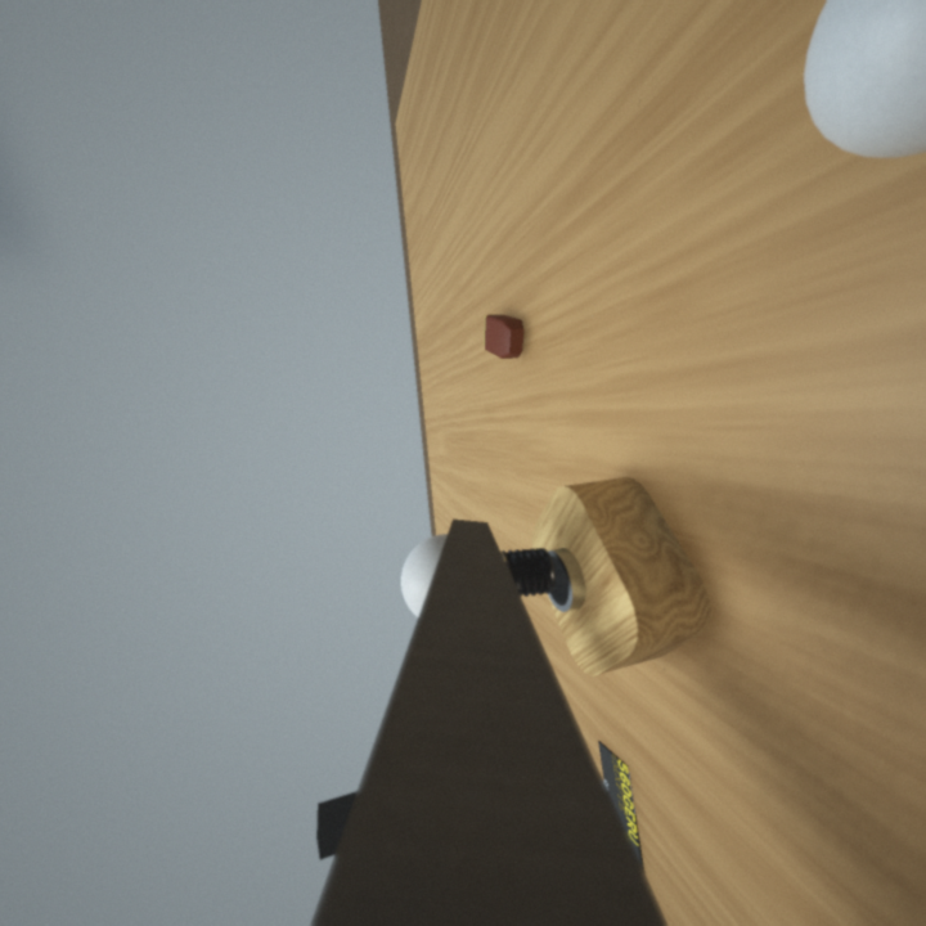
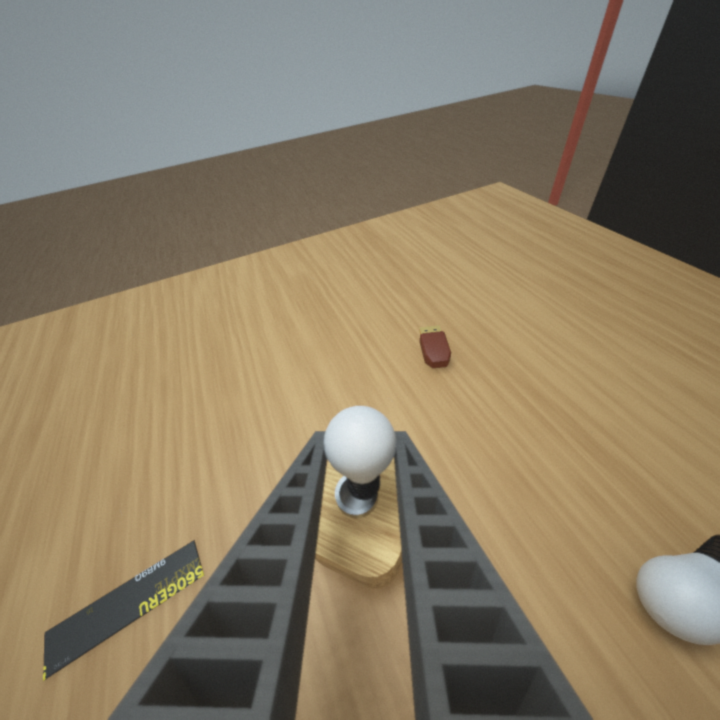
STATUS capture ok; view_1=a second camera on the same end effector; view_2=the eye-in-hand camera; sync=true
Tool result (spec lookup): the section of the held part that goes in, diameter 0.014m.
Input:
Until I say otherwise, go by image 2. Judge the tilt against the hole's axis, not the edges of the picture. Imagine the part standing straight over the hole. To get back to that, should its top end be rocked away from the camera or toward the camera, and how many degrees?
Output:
Toward the camera, 5 degrees.
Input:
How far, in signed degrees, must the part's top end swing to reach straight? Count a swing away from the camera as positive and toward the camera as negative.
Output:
-5°
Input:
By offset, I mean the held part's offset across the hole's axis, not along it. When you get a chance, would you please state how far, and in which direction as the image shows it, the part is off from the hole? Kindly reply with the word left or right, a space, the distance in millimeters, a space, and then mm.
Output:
right 3.6 mm
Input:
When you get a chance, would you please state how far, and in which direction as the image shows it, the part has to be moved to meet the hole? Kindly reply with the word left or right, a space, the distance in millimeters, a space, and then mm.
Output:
left 3.6 mm
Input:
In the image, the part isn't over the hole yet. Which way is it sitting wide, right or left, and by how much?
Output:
Right, 3.6 mm
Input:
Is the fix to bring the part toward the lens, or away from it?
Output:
Toward the lens, 0.8 mm.
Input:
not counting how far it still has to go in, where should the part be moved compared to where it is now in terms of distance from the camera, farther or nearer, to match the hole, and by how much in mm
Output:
nearer, 0.8 mm
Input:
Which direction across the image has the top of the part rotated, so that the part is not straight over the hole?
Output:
Right
